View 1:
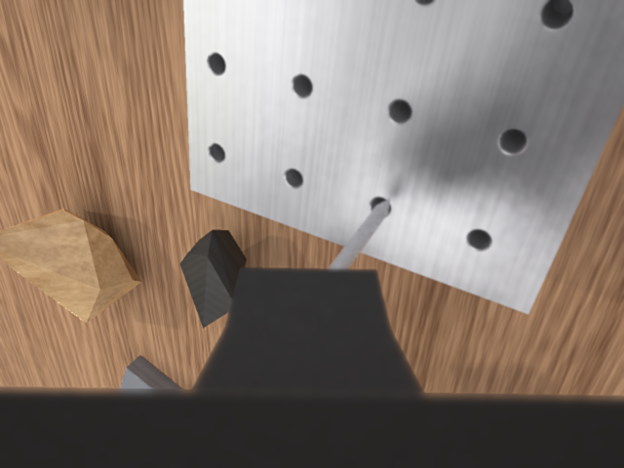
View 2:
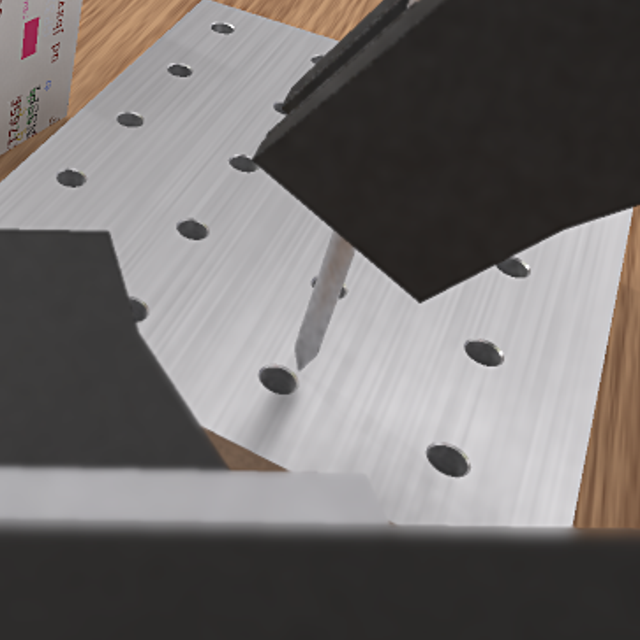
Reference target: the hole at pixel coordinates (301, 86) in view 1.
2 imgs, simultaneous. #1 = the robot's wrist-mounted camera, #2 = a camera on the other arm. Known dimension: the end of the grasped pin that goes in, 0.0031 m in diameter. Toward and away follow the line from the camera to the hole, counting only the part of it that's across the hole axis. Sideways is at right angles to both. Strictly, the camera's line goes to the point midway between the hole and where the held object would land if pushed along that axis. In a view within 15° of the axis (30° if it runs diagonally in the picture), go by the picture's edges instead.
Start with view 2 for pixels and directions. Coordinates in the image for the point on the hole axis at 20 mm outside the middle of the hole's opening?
[219, 127]

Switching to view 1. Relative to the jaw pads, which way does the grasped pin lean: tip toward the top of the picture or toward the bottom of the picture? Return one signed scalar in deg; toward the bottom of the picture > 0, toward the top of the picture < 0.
-8

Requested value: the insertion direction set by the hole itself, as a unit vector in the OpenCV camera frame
[0.45, -0.46, 0.77]

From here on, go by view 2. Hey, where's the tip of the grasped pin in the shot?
[299, 369]

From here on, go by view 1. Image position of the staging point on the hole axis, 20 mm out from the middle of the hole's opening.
[252, 111]

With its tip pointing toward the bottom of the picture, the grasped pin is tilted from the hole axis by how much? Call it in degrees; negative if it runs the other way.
-4

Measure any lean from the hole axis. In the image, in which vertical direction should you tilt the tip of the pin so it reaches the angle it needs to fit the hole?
Down

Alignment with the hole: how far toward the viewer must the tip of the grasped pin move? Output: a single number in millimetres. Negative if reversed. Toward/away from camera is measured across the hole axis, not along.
-0.4

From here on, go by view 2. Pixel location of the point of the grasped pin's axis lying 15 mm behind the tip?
[323, 301]

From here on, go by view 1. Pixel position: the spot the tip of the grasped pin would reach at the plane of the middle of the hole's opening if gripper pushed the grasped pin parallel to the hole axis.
[390, 198]

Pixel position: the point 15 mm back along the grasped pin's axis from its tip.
[361, 237]

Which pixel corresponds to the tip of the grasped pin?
[389, 199]

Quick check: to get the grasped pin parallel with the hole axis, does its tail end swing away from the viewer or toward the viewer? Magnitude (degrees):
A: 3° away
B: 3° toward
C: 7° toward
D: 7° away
C

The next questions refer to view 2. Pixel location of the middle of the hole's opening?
[192, 229]

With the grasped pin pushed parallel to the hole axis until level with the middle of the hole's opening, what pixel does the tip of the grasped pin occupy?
[298, 371]

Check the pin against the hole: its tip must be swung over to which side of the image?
Left
